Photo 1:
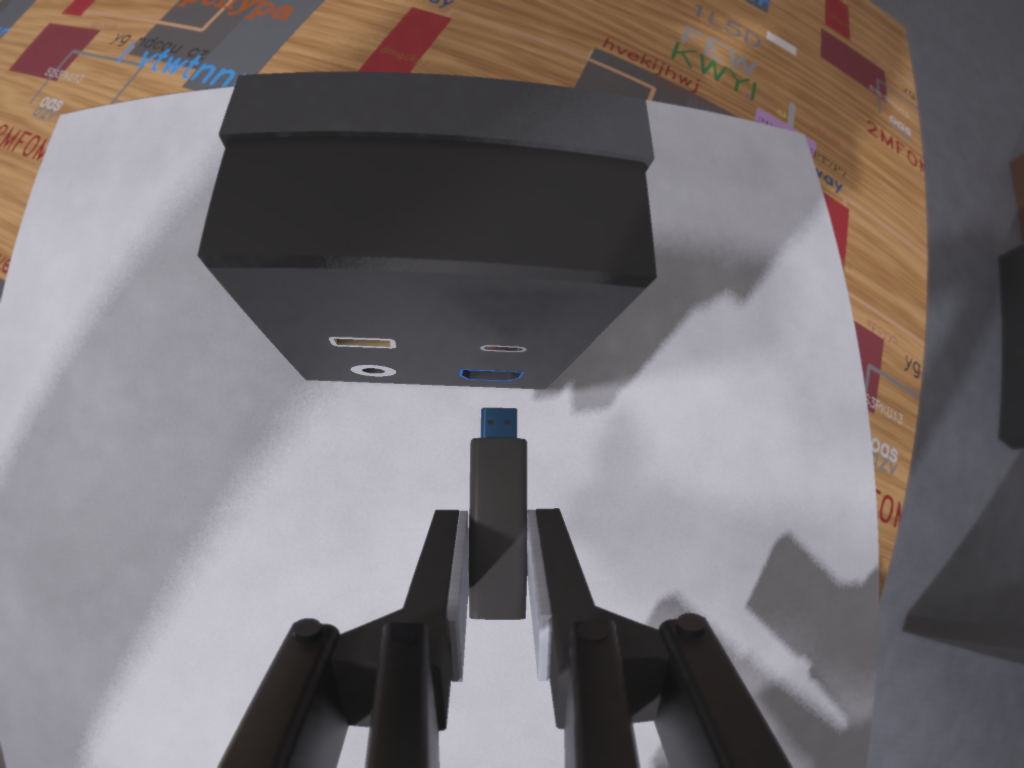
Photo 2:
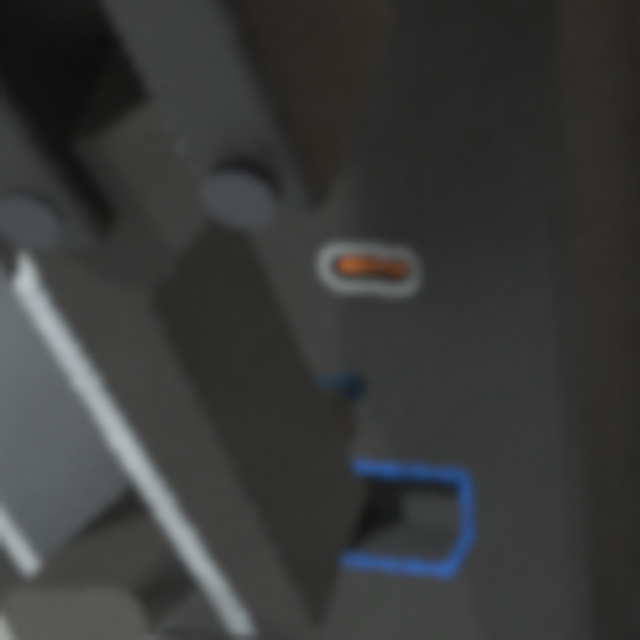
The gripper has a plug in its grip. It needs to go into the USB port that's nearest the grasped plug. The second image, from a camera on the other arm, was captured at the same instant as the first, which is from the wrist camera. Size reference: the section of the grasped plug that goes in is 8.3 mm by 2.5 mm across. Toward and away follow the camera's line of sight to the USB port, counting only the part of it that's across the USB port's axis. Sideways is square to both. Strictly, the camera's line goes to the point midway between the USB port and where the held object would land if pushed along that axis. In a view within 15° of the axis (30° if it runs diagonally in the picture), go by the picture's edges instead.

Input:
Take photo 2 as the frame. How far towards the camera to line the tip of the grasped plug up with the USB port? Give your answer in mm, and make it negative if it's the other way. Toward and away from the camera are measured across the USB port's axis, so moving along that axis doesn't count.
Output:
4.4

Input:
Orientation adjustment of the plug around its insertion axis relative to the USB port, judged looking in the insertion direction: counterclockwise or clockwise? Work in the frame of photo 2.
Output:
clockwise

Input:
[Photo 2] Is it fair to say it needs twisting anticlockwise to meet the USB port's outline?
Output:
No

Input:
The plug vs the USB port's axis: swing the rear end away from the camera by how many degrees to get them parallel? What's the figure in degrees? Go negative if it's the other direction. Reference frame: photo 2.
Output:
0
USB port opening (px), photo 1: x=503, y=348
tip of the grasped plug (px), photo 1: x=499, y=408
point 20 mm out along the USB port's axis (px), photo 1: x=502, y=439
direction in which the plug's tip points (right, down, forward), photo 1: [0.01, -0.98, 0.22]
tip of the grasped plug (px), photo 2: x=326, y=387
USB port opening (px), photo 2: x=370, y=269
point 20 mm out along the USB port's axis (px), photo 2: x=280, y=346
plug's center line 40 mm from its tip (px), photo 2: x=117, y=581
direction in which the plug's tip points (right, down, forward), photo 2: [0.40, -0.45, 0.80]
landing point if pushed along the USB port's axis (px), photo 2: x=377, y=339
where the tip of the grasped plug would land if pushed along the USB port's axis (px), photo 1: x=499, y=356

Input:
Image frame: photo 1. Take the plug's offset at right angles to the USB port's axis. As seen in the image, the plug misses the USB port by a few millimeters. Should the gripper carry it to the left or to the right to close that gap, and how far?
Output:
To the right, 0.8 mm

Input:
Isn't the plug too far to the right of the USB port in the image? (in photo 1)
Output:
No
